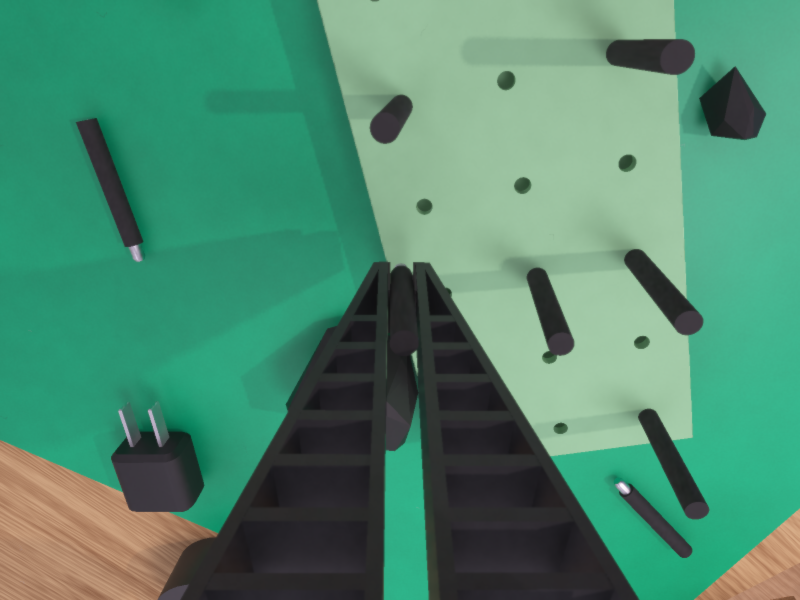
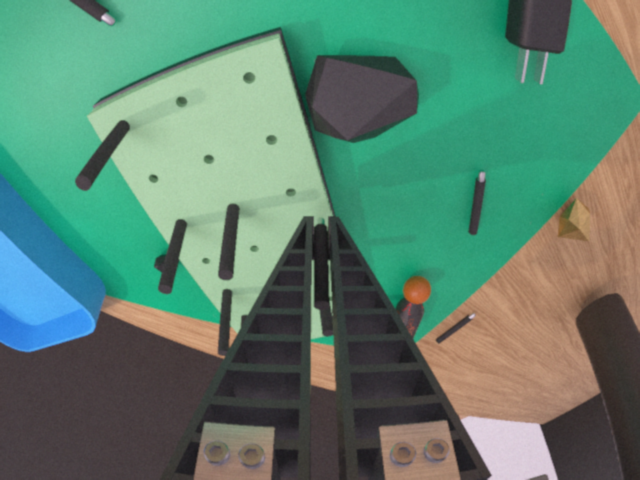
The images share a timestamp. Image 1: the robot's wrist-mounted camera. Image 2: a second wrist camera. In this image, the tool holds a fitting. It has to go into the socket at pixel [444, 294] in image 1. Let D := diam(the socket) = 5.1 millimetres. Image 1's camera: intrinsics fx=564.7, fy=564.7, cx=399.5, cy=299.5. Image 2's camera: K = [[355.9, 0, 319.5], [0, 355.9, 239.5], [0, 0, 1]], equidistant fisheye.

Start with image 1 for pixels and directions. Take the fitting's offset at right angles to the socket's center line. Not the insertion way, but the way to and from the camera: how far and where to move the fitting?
10.5 mm farther from the camera
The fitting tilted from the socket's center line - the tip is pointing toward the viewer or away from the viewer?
away
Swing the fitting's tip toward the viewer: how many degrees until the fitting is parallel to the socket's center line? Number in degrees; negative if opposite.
2
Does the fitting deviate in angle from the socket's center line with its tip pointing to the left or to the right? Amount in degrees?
left, 5°
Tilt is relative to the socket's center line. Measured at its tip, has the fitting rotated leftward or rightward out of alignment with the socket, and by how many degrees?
Leftward, 5°
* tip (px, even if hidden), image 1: [400, 268]
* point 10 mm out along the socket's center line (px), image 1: [444, 307]
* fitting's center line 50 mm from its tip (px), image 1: [404, 341]
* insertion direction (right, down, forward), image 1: [0.08, -0.42, 0.91]
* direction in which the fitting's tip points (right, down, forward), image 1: [-0.01, -0.39, 0.92]
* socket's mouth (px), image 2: [290, 192]
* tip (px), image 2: [320, 219]
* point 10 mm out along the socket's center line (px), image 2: [291, 205]
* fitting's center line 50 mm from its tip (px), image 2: [321, 303]
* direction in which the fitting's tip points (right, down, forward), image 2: [-0.01, -0.71, 0.70]
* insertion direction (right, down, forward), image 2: [-0.10, -0.69, 0.72]
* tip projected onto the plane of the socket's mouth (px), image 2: [318, 209]
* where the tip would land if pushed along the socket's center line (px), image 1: [402, 259]
